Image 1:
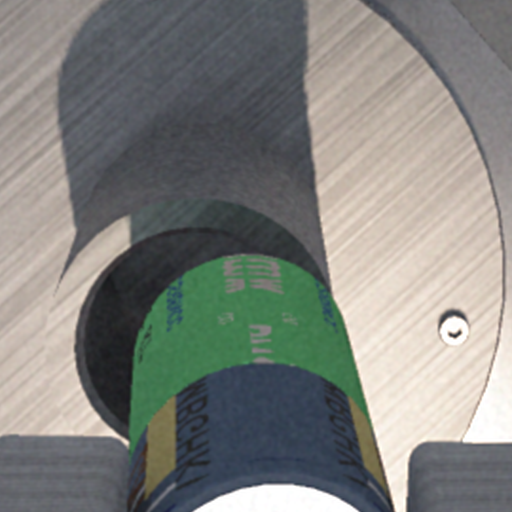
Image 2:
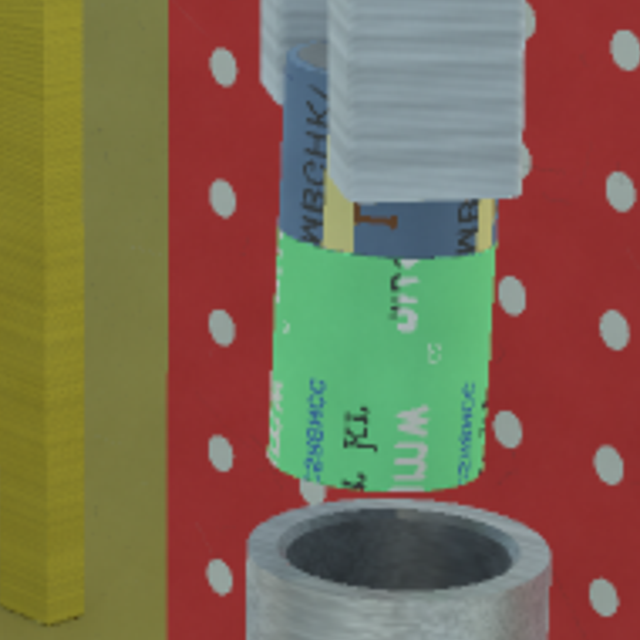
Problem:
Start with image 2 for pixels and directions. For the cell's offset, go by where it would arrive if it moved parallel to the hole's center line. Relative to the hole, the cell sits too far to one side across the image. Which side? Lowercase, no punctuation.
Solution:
left
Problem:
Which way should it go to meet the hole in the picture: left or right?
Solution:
Right
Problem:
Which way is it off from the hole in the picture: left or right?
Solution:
Left
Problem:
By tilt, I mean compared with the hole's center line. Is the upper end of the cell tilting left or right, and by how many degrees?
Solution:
Right, 2 degrees
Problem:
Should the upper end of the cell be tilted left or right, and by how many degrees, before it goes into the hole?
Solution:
Left, 2 degrees
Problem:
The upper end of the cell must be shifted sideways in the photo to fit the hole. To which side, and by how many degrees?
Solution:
Left, 2°
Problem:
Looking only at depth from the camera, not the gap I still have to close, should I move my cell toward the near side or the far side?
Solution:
Toward the near side.
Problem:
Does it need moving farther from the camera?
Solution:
No.
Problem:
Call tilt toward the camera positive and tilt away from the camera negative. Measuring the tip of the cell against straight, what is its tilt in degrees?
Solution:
+3°
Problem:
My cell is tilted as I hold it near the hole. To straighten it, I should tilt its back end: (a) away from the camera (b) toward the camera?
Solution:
b
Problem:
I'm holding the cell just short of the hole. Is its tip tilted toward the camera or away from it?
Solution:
Toward the camera.
